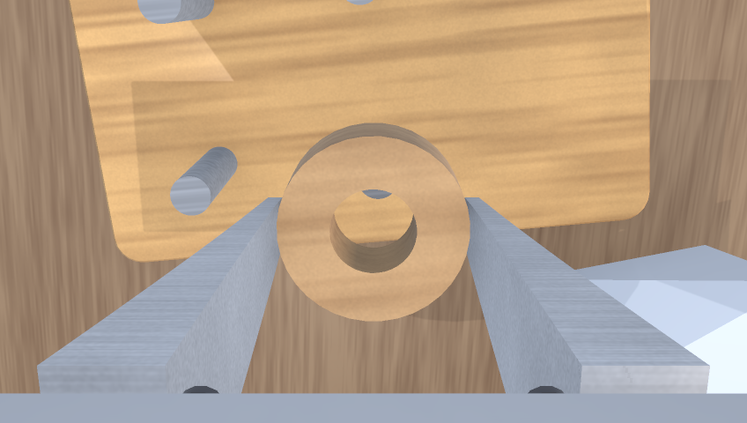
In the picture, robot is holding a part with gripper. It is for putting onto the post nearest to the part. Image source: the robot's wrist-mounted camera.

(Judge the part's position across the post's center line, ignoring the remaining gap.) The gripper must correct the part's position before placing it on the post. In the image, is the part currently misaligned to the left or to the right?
To the left
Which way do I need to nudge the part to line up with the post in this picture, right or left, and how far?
Right, 1.1 mm
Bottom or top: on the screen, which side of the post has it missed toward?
bottom
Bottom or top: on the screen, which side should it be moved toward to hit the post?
top
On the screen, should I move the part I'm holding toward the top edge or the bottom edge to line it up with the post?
top
